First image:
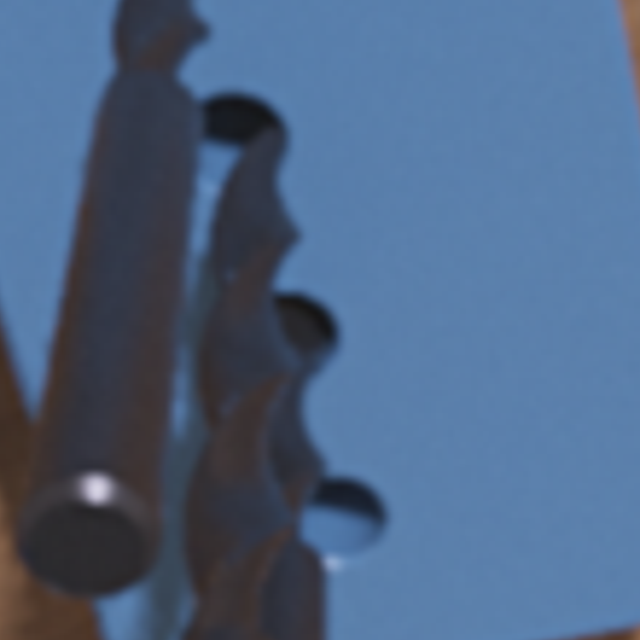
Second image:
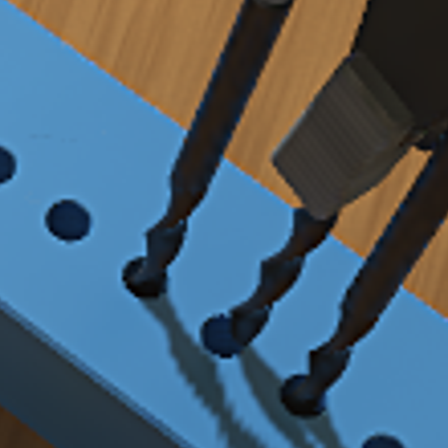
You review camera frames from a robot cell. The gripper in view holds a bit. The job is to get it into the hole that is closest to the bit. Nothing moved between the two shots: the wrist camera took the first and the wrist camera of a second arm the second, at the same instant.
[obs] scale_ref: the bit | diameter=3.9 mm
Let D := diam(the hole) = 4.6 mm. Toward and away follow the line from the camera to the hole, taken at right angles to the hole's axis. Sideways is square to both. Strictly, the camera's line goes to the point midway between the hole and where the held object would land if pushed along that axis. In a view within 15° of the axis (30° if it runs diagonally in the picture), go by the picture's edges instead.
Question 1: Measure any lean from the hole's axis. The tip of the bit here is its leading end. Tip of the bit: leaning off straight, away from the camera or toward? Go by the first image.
Toward
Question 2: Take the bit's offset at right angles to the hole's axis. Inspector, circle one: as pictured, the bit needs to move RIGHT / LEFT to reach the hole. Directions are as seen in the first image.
Left
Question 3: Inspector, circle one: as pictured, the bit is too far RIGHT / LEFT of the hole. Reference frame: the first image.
Right
